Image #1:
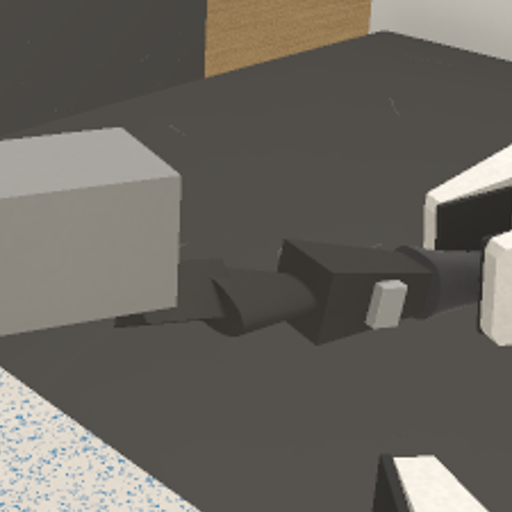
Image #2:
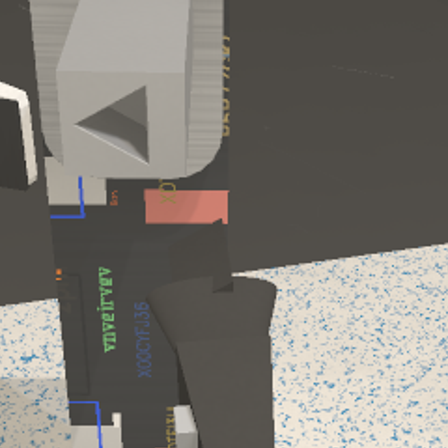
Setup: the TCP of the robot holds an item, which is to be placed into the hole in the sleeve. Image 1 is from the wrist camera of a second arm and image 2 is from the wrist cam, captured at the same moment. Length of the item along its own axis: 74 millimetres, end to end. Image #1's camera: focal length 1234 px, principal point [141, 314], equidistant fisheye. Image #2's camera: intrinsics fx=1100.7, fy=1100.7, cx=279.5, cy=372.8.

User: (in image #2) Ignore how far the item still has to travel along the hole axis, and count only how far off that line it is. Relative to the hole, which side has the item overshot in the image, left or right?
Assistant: Right
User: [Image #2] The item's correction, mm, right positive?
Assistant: -12.4 mm
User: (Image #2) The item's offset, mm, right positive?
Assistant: 12.4 mm
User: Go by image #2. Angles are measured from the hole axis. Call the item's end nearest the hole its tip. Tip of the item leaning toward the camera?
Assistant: Yes
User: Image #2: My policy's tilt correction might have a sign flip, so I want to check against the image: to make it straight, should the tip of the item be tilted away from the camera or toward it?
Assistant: The tip should be tilted away from the camera.
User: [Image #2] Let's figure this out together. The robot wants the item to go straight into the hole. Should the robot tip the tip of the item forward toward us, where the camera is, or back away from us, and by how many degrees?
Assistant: Back away from us, 7 degrees.
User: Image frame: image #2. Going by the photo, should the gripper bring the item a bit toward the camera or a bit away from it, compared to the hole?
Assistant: A bit toward the camera, 15.1 mm.
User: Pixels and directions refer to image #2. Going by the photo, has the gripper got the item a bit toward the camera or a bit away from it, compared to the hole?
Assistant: A bit away from the camera, 15.1 mm.
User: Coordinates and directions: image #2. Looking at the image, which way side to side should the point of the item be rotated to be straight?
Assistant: Right
